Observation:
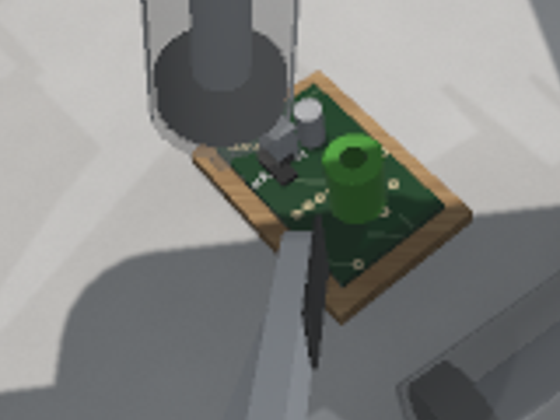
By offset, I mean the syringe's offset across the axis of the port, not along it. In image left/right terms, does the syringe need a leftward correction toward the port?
No

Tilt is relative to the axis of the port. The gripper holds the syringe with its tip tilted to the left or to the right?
The tip is tilted to the left.

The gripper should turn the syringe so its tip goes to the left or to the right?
So the tip goes to the right.

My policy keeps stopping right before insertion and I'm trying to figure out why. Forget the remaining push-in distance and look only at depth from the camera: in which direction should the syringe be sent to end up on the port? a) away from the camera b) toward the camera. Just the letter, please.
a

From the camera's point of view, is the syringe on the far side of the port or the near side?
The near side

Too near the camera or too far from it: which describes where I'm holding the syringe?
Too near the camera.
